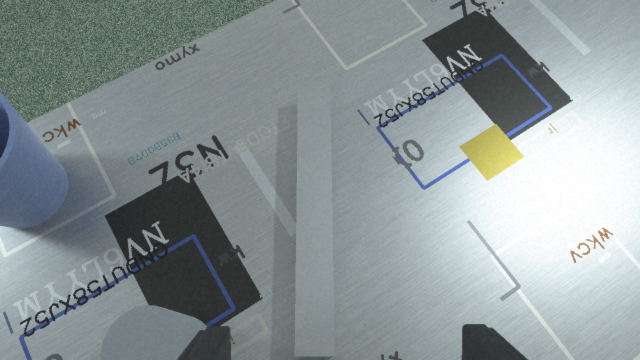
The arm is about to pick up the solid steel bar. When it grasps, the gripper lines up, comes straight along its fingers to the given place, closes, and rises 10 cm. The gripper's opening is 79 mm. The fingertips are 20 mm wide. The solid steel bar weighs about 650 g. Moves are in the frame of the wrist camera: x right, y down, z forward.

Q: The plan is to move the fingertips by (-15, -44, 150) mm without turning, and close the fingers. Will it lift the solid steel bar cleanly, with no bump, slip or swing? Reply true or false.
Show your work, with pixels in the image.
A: Open fingertips: (251, 205) and (369, 204)
Their height above the table: 11 mm
Way in: clear.
The fingers overlap it by 14 mm from their tips.
Width at the pads: 22 mm
Once gripped, the pads press on it head-on.
Weight: about 650 g
Center of mass: (314, 212)
The pads can hold that.
Answer: true

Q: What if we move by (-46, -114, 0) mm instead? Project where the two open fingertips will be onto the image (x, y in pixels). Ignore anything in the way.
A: (96, 26) and (326, 25)

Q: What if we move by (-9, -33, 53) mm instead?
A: (234, 241) and (406, 240)

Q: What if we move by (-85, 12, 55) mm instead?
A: (70, 339) and (242, 337)
